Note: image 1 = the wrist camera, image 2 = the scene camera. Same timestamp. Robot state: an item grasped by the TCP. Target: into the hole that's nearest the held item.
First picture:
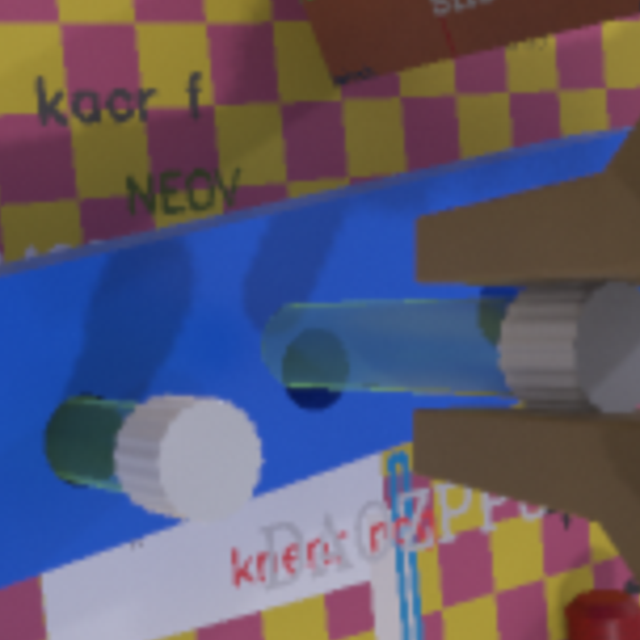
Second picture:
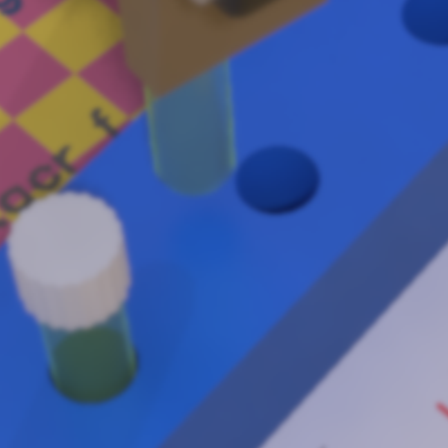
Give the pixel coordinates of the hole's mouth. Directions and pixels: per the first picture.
(315, 369)

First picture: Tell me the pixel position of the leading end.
(291, 345)

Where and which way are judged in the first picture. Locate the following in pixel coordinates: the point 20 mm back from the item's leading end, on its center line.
(413, 346)

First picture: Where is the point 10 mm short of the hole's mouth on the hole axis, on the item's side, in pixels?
(368, 372)

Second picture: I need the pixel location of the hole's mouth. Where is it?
(277, 179)

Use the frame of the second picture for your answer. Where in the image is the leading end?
(195, 166)

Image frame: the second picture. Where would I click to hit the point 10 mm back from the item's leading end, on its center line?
(189, 112)

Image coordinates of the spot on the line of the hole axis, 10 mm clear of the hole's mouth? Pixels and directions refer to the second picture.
(273, 129)

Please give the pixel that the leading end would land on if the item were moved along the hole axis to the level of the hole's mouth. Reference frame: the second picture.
(199, 203)

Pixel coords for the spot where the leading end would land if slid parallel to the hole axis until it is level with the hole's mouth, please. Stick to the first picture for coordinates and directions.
(254, 344)

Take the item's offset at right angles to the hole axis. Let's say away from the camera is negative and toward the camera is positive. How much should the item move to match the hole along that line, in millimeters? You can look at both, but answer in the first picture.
-9.4 mm

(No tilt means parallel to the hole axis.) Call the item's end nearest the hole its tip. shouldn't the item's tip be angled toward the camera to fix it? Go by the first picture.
no

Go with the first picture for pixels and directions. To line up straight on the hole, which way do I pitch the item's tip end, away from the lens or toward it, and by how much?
Away from the lens, 2°

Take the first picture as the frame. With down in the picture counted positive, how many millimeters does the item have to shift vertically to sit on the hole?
2.8 mm

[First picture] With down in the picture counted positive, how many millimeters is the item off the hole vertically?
-2.8 mm
